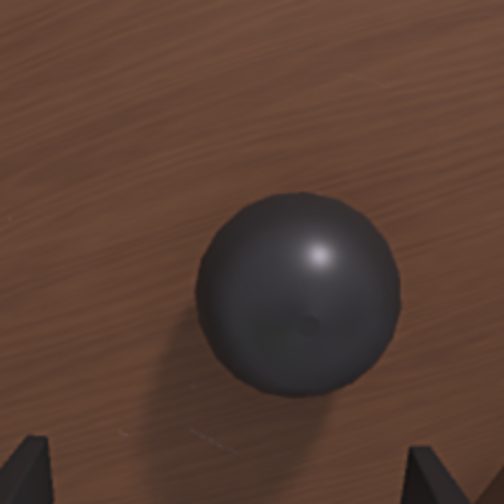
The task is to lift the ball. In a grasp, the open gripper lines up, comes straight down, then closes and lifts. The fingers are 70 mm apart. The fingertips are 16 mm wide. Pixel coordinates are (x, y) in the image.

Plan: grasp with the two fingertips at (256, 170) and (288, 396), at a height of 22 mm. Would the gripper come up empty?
No
